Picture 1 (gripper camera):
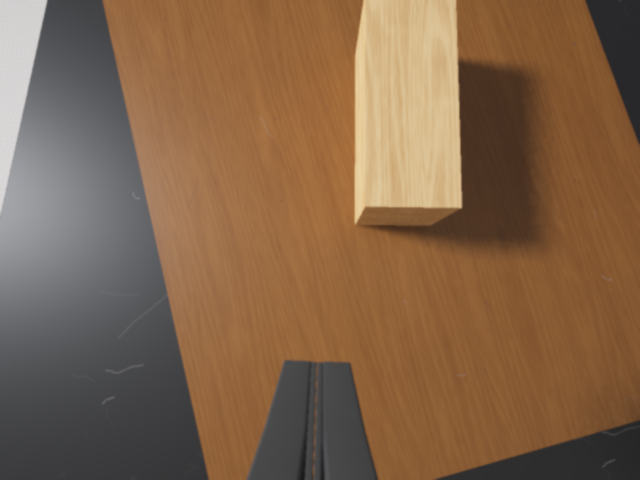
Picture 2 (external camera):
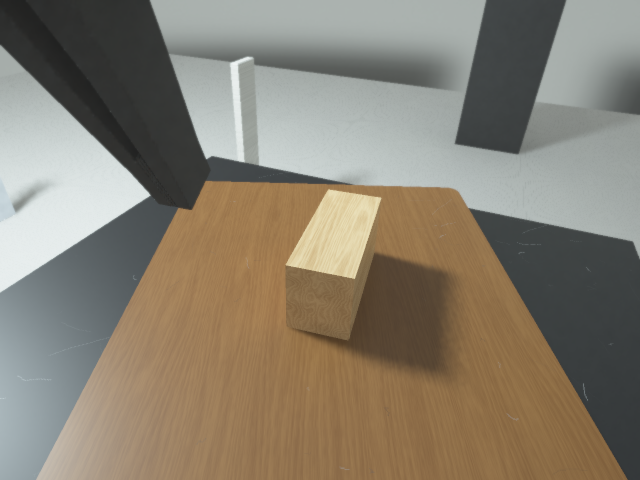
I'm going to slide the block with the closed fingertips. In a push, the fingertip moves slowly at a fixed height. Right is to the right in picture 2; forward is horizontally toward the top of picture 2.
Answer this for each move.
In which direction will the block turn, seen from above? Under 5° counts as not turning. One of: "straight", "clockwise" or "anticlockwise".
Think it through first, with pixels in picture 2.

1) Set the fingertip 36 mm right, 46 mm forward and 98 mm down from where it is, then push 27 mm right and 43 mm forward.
Center of mass: (337, 257)
Path: (276, 286) to (316, 250)
Looking along the push, its line passes 2 mm left of the center of mass.
That leaves almost no lever to turn it.
Answer: straight
